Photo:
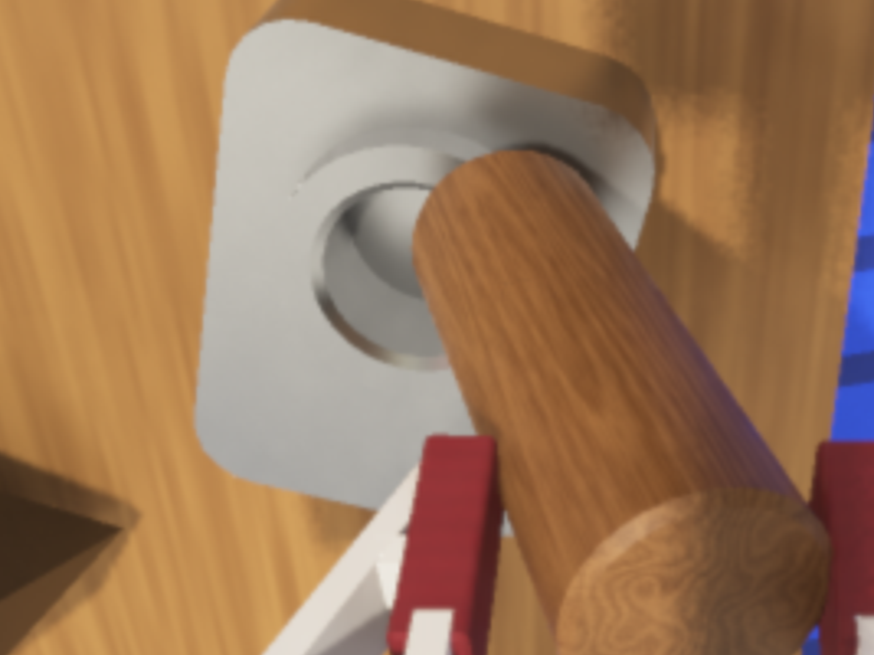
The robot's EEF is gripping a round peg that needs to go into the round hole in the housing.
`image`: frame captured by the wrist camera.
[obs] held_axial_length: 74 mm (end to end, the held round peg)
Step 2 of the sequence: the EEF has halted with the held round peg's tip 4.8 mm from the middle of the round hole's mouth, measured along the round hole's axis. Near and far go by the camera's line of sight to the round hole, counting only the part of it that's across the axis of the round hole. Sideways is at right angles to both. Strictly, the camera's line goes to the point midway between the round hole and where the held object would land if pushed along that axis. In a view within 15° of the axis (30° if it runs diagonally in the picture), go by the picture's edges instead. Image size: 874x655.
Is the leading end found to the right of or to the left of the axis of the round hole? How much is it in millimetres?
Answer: 10.0 mm right

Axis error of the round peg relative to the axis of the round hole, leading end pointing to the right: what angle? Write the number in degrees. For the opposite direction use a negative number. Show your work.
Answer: Leading end at (507, 240)
50 mm back along its center line: (620, 455)
If it were straight, that would be at (454, 465)
The difference has a component of 155.7 px to the right
At about 10.22 px/mm, that's 155.7 / 10.22 = 15.2 mm
Its tail end leans asin(15.2 / 50) = 18° that way, so its leading end points to the left
=> -18

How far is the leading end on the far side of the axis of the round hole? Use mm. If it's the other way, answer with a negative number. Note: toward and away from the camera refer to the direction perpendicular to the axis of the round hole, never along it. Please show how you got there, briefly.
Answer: Leading end at (507, 240), round hole at (415, 281)
Gap along the axis ≈ 4.8 mm
Pushed straight in, it lands at (511, 224)
Its miss has a component of 83.7 px nearer to the camera
Scale that way ≈ 6.69 px/mm
Offset = 83.7 / 6.69 = 12.5 mm
=> -12.5

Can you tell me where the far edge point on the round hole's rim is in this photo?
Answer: (394, 357)

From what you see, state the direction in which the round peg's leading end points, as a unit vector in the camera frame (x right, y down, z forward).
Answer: [-0.32, -0.57, 0.76]

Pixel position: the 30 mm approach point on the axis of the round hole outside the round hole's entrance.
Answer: (373, 400)
